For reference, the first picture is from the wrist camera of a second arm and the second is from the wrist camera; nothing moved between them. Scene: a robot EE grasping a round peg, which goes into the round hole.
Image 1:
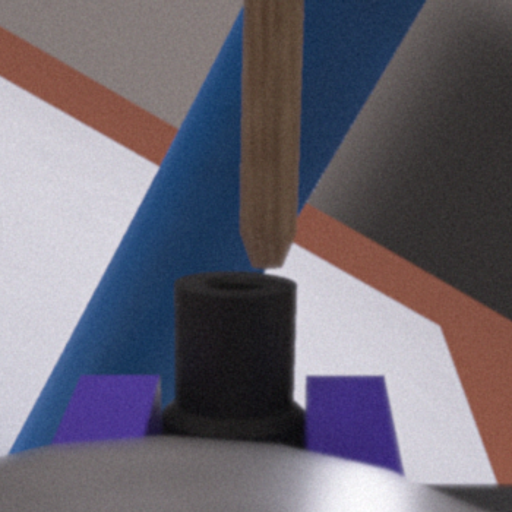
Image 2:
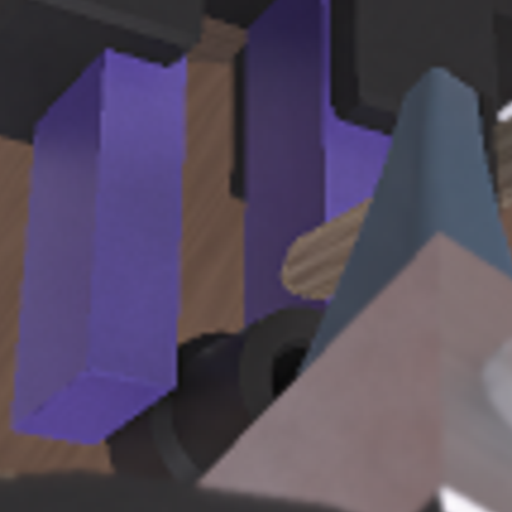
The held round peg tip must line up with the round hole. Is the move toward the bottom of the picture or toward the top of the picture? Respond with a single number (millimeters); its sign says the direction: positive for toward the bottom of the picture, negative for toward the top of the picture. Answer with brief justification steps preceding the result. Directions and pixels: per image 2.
Leading end at x=296, y=277, round hole at x=307, y=380
Gap along the axis ≈ 3.5 mm
Pushed straight in, it lands at x=277, y=287
Its miss has a component of 96.0 px toward the top of the picture
Scale that way ≈ 11.19 px/mm
Offset = 96.0 / 11.19 = 8.6 mm
So: +8.6

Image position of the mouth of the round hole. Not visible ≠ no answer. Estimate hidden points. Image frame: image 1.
x=236, y=283

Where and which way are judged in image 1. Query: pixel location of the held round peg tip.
x=267, y=266

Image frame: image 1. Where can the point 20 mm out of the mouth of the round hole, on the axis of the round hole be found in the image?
x=238, y=96

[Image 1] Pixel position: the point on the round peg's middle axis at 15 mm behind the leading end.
x=270, y=116

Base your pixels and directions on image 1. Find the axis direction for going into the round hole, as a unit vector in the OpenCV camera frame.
[-0.03, 0.95, 0.30]

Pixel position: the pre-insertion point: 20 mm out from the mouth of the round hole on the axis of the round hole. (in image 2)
x=429, y=324

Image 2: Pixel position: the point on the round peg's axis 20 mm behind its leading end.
x=417, y=211

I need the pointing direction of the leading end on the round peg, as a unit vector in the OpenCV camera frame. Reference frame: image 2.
[-0.54, 0.33, 0.77]

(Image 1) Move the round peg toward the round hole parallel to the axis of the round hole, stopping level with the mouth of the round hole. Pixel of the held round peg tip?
x=266, y=299
